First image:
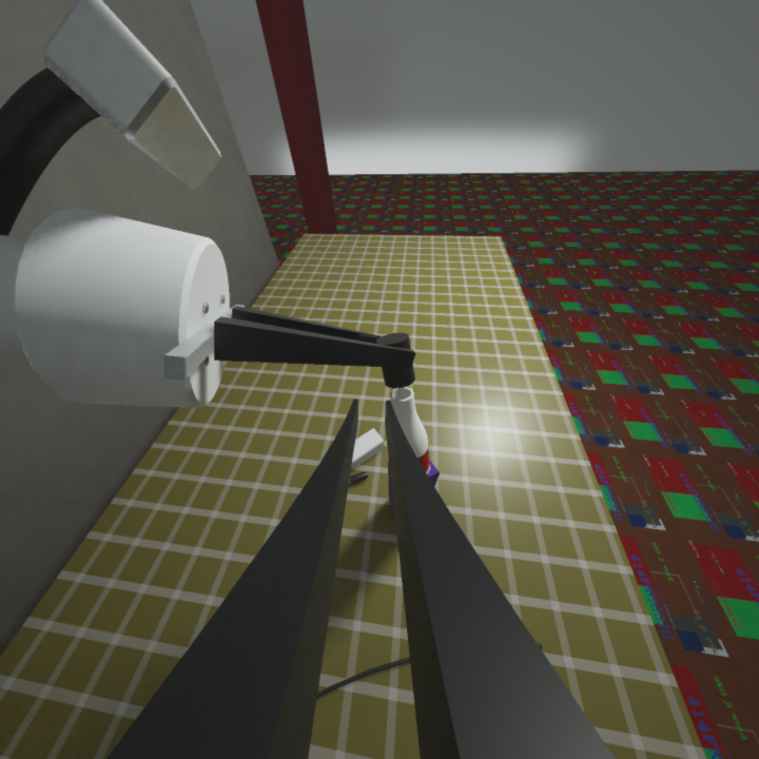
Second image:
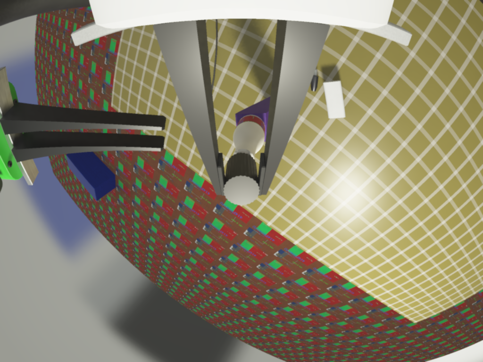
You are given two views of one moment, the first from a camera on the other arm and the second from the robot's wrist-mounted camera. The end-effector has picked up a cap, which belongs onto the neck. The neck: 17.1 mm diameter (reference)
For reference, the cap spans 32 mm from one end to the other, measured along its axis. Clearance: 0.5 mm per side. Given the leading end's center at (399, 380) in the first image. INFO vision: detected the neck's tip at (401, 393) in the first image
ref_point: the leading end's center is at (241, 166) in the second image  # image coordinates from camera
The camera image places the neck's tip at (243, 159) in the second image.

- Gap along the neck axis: 11.4 mm
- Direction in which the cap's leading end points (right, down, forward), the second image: [0.00, -0.54, 0.84]
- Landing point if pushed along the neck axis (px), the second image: (243, 159)
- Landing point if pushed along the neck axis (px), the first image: (401, 393)
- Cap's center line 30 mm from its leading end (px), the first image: (392, 340)
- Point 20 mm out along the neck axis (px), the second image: (240, 171)
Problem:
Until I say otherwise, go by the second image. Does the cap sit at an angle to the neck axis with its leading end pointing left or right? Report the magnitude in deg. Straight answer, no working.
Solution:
Left, 6.7 degrees
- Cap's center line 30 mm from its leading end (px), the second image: (241, 189)
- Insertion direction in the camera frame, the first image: [0.16, 0.82, 0.55]
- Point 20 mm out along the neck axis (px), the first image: (398, 370)
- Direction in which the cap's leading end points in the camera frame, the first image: [0.19, 0.88, 0.44]
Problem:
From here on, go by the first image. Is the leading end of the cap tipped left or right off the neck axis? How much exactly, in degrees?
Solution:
Right, 1.5 degrees
